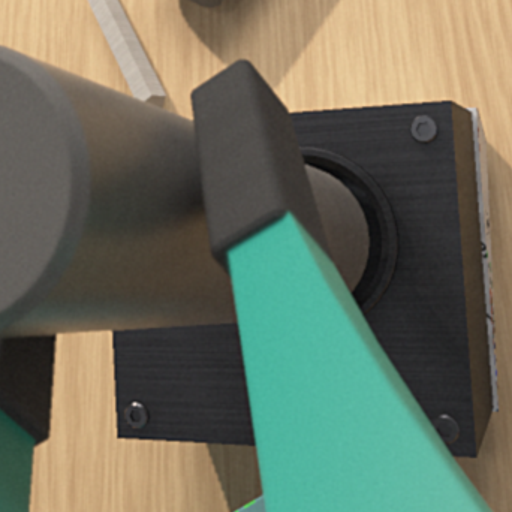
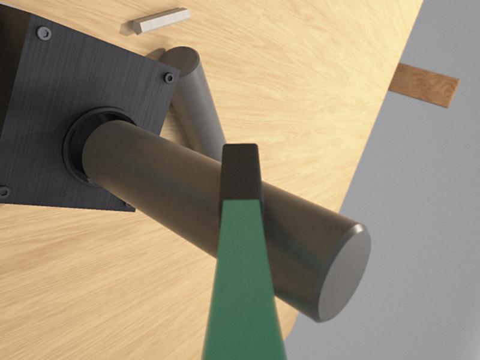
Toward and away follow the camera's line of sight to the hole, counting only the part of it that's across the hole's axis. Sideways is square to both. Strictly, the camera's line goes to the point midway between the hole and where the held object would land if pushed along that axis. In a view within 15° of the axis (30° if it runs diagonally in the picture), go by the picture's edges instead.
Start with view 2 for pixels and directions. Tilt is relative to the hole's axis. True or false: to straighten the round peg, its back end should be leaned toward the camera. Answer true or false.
true

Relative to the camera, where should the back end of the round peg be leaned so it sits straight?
Toward the camera

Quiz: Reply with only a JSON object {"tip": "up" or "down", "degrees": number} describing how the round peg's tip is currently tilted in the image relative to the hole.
{"tip": "down", "degrees": 5}

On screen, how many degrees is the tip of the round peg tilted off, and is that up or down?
5°, down
